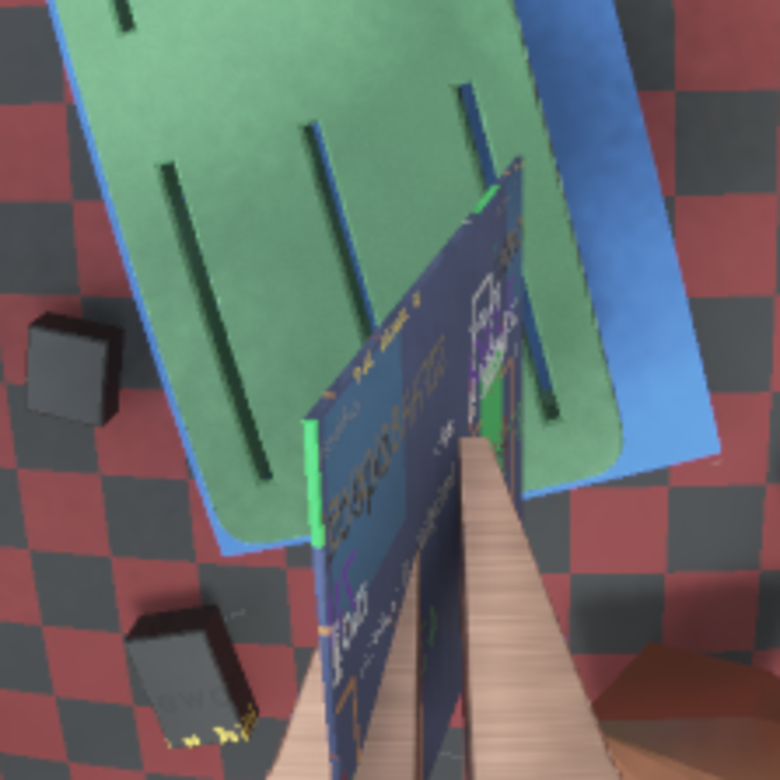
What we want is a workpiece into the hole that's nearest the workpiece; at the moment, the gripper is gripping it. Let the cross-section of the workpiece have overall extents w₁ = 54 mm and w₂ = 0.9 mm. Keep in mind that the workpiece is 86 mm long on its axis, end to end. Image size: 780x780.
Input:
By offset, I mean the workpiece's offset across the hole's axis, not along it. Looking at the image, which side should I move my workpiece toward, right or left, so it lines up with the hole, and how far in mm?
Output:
Left, 2.5 mm
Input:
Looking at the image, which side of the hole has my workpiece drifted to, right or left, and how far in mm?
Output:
Right, 2.5 mm
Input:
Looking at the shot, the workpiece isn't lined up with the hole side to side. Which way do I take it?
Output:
Left
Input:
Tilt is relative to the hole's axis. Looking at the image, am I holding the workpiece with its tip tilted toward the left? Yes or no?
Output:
No
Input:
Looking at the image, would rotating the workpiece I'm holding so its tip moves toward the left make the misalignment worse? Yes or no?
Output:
No
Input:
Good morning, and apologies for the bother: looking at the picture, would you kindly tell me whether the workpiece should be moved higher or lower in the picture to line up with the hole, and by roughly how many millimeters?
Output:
Higher, by 7.3 mm
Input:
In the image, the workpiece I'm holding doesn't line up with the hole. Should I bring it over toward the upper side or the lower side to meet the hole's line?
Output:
upper
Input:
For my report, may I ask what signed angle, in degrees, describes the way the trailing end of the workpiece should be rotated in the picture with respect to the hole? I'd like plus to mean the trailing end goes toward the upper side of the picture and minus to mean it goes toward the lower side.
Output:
+3°
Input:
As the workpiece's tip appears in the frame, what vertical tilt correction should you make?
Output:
Tip tilted down
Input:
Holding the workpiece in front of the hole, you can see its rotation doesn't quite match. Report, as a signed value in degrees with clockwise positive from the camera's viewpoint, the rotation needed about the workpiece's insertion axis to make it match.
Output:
-15 degrees
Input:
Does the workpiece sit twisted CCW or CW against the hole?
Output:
It sits twisted 15° CW.
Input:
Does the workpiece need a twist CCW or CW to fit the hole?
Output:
It needs a 15° twist CCW.
